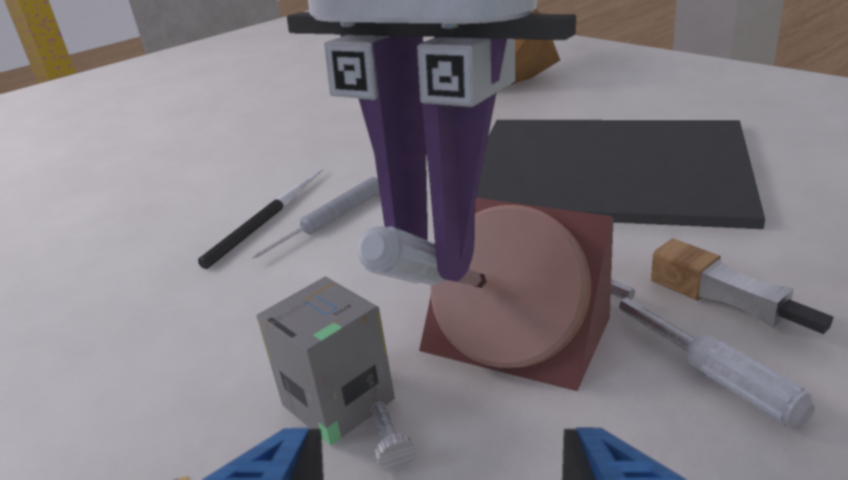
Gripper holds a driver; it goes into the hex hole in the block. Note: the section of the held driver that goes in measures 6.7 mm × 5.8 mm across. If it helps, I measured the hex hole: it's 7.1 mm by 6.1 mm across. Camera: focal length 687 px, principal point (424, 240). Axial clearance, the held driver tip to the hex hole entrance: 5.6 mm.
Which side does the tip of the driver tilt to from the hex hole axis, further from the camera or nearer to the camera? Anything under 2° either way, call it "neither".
neither

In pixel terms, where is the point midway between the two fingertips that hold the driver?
(433, 271)

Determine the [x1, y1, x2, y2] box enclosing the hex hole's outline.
[471, 272, 486, 288]

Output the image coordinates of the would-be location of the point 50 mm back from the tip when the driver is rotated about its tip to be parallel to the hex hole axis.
(423, 262)

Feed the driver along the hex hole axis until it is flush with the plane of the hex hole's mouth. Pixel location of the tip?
(479, 280)

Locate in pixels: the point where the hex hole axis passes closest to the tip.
(474, 278)

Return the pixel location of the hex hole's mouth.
(479, 280)

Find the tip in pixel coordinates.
(474, 278)

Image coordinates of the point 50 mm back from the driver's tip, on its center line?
(423, 262)
